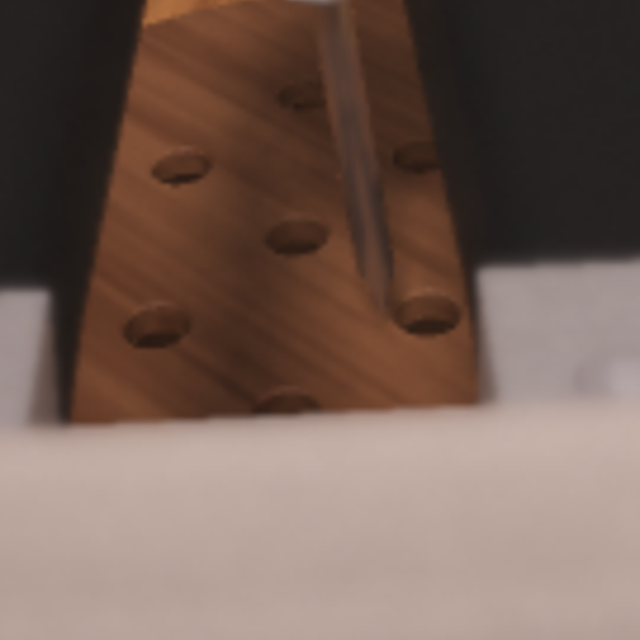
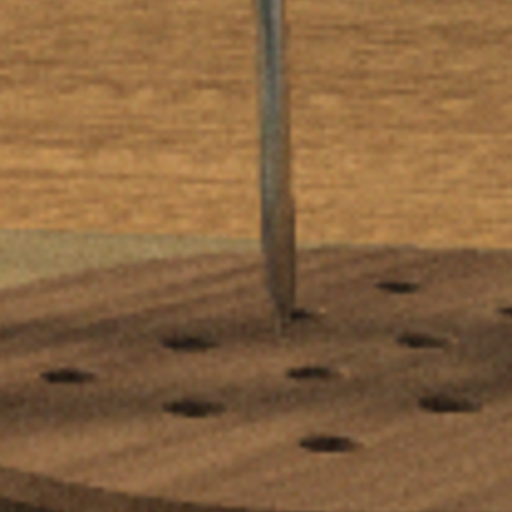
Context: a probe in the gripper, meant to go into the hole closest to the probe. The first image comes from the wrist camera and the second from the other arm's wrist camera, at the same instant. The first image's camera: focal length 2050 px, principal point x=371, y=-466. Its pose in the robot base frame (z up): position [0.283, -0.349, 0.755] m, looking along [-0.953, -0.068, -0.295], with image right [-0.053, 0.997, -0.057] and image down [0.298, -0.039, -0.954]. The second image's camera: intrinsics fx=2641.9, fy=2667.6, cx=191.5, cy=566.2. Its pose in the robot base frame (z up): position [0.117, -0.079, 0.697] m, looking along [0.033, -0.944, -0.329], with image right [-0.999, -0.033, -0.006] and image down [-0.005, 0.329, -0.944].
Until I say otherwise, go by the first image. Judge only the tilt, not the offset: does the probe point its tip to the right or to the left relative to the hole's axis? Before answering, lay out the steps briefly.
Tip at x=383, y=311
30 mm back along its center line: x=338, y=50
If it were straight, that would be at x=365, y=39
The difference has a component of 27.8 px to the left
At about 10.87 px/mm, that's 27.8 / 10.87 = 2.6 mm
Its top leans asin(2.6 / 30) = 5° that way, so its tip points to the right
=> right

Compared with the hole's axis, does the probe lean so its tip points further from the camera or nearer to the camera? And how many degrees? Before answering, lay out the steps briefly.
Tip at x=383, y=311
30 mm back along its center line: x=338, y=50
If it were straight, that would be at x=365, y=39
The difference has a component of 7.3 px nearer to the camera
At about 5.76 px/mm, that's 7.3 / 5.76 = 1.3 mm
Its top leans asin(1.3 / 30) = 2° that way, so its tip points further from the camera
=> further, 2°

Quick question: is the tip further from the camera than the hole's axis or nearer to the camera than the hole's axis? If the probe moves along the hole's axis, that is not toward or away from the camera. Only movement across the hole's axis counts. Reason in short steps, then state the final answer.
The first image: tip at x=383, y=311, hole at x=427, y=311
The second image: tip at x=283, y=336, hole at x=316, y=372
Let g be the gap along the axis, d the offset away from the first image's camera, and s the offset to the right in the first image
s ≈ -4.3 mm
In the first image it looks 0.3 mm out along the axis: 0.79 g + 0.62 d + 0.01 s = 0.3
In the second image it looks -3.7 mm across the axis (right is positive): 1.0 d + 0.09 s = -3.7
Solving: g = 3.0 mm, d = -3.3 mm
=> nearer
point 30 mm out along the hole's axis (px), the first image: x=411, y=46
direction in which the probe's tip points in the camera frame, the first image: [0.14, 0.93, 0.33]
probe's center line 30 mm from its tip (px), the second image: x=270, y=58
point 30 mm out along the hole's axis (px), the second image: x=318, y=95
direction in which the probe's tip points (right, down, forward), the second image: [0.05, 0.97, 0.25]
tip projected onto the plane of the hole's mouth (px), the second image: x=282, y=362
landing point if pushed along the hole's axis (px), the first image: x=385, y=337

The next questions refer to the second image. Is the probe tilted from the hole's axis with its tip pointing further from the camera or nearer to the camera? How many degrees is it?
nearer, 5°

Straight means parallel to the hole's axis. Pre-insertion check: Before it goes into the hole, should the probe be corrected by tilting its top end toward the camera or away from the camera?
Its top end should be tilted 5° toward the camera.

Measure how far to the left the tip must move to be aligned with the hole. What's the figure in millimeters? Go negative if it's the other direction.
-3.7

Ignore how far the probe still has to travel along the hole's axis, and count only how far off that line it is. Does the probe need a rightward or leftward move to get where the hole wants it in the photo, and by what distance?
Rightward, 3.7 mm
